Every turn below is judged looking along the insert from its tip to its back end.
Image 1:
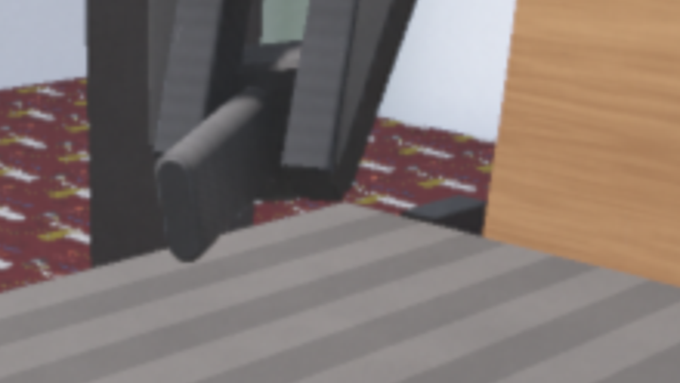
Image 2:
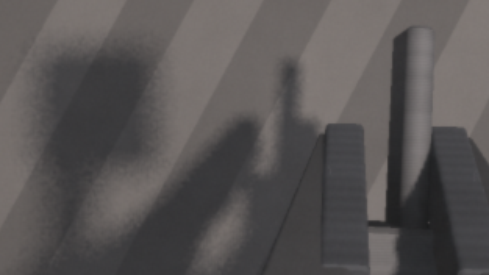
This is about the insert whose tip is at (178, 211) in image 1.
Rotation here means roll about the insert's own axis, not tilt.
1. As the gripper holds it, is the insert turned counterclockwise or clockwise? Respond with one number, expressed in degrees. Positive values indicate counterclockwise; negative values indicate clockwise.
10
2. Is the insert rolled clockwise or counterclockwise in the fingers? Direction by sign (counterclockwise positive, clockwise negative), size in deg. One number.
10
